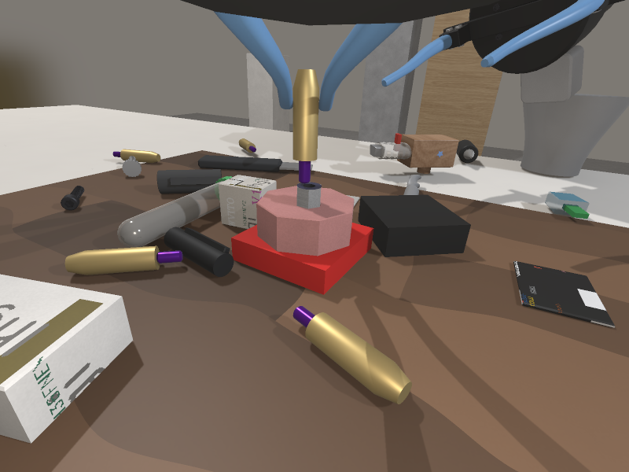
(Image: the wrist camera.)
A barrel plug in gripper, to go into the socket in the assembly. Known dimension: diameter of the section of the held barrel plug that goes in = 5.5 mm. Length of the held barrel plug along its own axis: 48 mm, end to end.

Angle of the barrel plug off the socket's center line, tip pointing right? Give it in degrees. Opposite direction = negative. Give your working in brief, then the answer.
Tip at x=304, y=182
30 mm back along its center line: x=305, y=114
If it were straight, that would be at x=306, y=115
The difference has a component of 0.8 px left
At about 2.3 px/mm, that's 0.8 / 2.3 = 0.3 mm
Its top leans asin(0.3 / 30) = 1° that way, so its tip points right
Final answer: 1
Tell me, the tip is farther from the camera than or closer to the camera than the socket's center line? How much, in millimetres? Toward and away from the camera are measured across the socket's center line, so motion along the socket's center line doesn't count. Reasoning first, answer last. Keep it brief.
Tip at x=304, y=182, socket at x=309, y=185
Gap along the axis ≈ 1.1 mm
Pushed straight in, it lands at x=304, y=184
Its miss has a component of 0.8 px farther from the camera
Scale that way ≈ 0.64 px/mm
Offset = 0.8 / 0.64 = 1.2 mm
Final answer: 1.2 mm farther
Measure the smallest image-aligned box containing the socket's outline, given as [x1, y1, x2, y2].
[303, 183, 315, 187]
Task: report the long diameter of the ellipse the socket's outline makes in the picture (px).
12
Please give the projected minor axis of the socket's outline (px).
4
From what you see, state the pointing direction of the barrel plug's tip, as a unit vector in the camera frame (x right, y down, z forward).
[-0.03, 0.92, 0.40]
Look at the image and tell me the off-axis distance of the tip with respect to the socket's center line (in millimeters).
2.7
